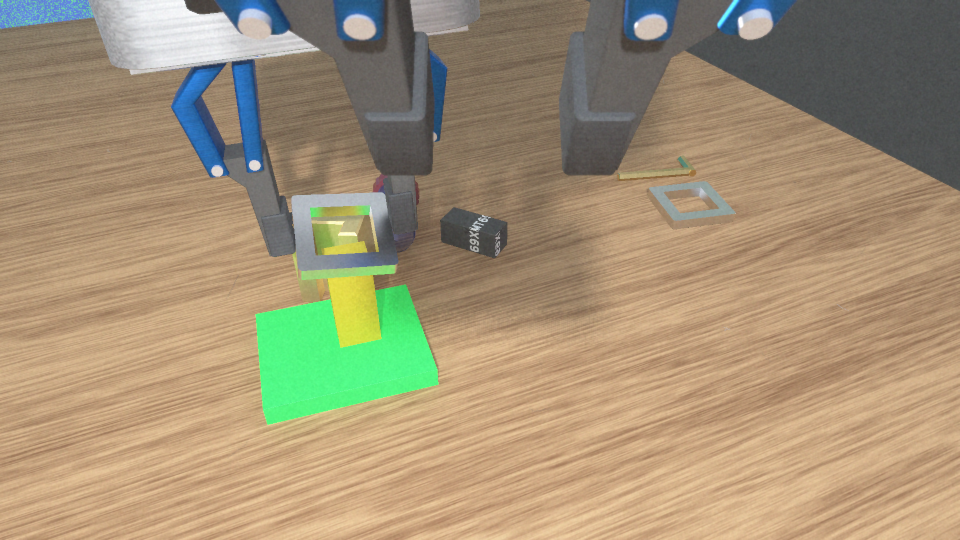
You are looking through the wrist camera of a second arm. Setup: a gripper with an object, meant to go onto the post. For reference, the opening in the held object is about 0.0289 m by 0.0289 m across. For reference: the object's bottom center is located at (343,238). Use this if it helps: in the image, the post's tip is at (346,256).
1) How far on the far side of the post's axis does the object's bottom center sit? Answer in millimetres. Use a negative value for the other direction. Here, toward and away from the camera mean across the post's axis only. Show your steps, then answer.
Bottom at (343,238), post at (346,256)
Gap along the axis ≈ 12.4 mm
Pushed straight on, it lands at (346,259)
Its miss has a component of 3.0 px towards the camera
Scale that way ≈ 1.18 px/mm
Offset = 3.0 / 1.18 = 2.5 mm
Answer: -2.5
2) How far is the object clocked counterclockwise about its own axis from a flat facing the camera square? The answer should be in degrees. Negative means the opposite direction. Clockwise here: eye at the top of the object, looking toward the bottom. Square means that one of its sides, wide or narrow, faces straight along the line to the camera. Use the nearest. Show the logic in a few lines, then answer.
Across its bottom, its midline runs from (294,241) to (390,236)
Square to the camera, that would run from (294,235) to (390,242)
So it's rolled about 9° counterclockwise
Answer: 9
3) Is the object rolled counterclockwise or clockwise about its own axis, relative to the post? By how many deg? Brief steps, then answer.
Across its bottom, its midline runs from (294,241) to (390,236)
Matched to the post, that would run from (294,243) to (389,234)
So it's rolled about 3° clockwise
Answer: Clockwise, 3°
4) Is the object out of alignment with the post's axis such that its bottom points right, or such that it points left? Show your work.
Bottom at (343,238)
10 mm back along its center line: (344,225)
If it were straight, that would be at (340,221)
The difference has a component of 3.0 px right
At about 2.17 px/mm, that's 3.0 / 2.17 = 1.4 mm
Its top leans asin(1.4 / 10) = 8° that way, so its bottom points left
Answer: Left
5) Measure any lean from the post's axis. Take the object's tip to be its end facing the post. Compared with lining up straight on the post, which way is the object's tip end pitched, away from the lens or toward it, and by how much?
Away from the lens, 18°
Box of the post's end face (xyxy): [321, 240, 371, 273]
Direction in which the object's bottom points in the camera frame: [-0.20, 0.59, 0.78]
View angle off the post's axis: 55°
